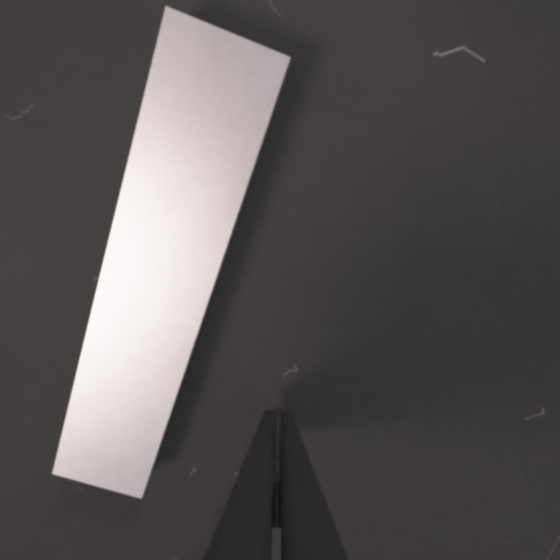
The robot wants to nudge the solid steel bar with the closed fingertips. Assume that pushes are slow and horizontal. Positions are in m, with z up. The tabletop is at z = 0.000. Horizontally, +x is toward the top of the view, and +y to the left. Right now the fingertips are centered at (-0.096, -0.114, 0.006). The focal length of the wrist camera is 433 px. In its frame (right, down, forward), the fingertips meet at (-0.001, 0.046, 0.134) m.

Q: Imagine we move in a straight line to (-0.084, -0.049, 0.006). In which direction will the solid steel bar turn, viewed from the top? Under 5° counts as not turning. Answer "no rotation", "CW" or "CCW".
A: CW

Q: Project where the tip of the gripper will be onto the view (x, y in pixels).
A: (62, 391)
